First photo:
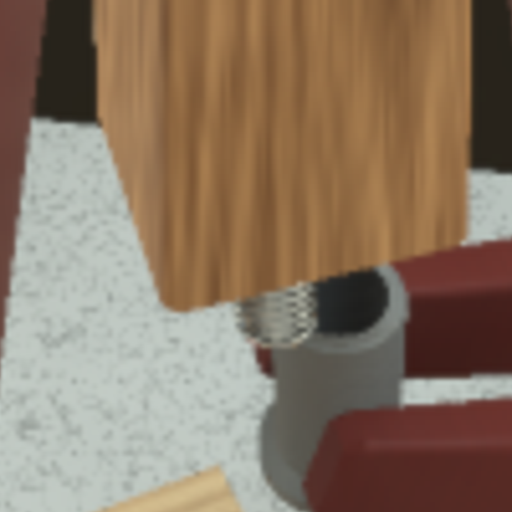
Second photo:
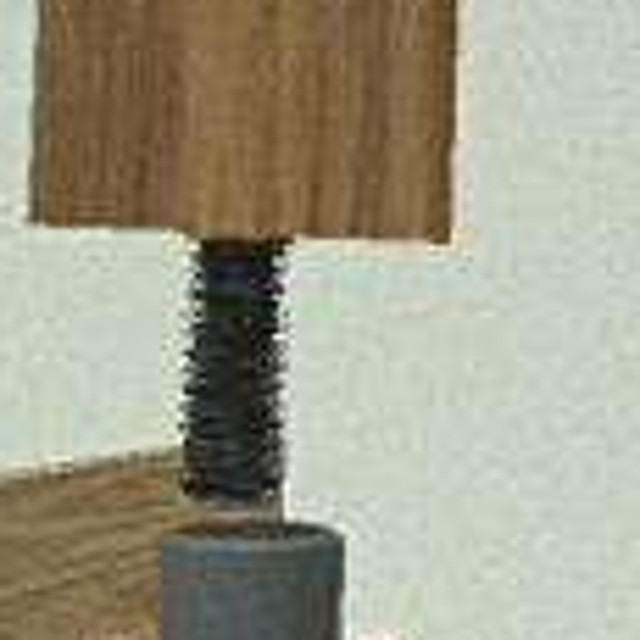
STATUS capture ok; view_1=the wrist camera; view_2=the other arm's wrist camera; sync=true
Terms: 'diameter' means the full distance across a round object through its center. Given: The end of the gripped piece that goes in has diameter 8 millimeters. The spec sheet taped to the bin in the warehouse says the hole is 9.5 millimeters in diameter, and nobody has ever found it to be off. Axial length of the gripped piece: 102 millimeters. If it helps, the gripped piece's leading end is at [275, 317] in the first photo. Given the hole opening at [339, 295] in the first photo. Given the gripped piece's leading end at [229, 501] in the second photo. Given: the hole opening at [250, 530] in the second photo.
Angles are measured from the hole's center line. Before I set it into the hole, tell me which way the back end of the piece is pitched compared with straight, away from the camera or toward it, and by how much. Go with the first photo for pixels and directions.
Away from the camera by 3°
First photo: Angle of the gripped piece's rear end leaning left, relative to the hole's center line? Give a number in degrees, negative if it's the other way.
0
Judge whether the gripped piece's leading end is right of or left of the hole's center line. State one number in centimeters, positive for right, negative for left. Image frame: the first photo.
-0.59
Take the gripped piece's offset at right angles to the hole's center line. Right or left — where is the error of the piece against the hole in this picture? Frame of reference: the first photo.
Left
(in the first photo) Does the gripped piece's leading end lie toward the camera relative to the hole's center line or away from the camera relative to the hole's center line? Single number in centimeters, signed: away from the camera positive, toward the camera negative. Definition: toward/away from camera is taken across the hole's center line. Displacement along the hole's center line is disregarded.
-0.35
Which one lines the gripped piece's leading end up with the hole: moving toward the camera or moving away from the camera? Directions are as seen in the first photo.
Away
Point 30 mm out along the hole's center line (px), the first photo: [344, 55]
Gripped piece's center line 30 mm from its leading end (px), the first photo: [275, 62]
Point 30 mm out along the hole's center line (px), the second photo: [250, 60]
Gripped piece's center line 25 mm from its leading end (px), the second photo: [244, 129]
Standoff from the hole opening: 0.11 cm
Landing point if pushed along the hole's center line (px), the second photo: [229, 517]
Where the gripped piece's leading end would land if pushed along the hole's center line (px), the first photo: [275, 325]
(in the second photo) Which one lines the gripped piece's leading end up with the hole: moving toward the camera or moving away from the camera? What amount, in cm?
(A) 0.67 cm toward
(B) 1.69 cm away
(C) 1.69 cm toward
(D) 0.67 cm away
A
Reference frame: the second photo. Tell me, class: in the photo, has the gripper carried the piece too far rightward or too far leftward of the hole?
It has carried it too far leftward.
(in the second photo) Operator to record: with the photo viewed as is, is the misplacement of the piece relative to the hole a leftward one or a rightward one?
Leftward
